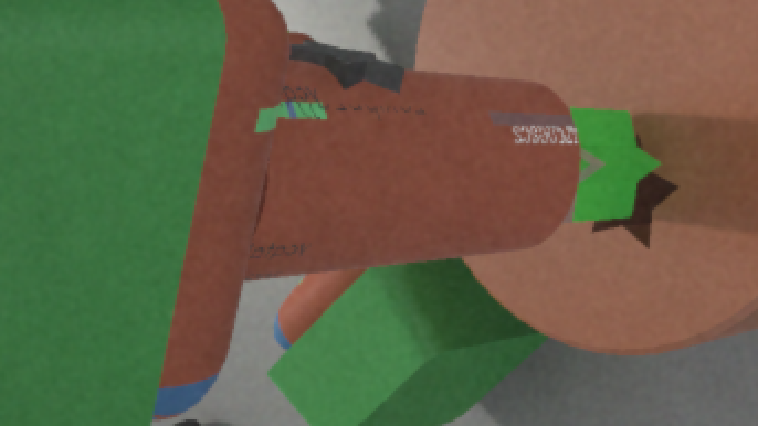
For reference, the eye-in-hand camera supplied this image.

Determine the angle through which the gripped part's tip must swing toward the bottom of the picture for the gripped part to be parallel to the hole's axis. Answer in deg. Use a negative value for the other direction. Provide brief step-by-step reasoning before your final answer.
Tip at [617, 164]
50 mm back along its center line: [122, 170]
If it were straight, that would be at [114, 165]
The difference has a component of 5.8 px toward the bottom of the picture
At about 16.78 px/mm, that's 5.8 / 16.78 = 0.3 mm
Its rear end leans asin(0.3 / 50) = 0° that way
So: 0
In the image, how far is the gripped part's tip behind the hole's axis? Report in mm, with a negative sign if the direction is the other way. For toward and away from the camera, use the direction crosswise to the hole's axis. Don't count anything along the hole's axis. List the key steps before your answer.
Tip at [617, 164], hole at [628, 193]
Gap along the axis ≈ 0.2 mm
Pushed straight in, it lands at [618, 164]
Its miss has a component of 8.8 px away from the viewer
Scale that way ≈ 8.33 px/mm
Offset = 8.8 / 8.33 = 1.1 mm
So: +1.1
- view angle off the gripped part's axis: 35°
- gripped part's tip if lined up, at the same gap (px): [626, 193]
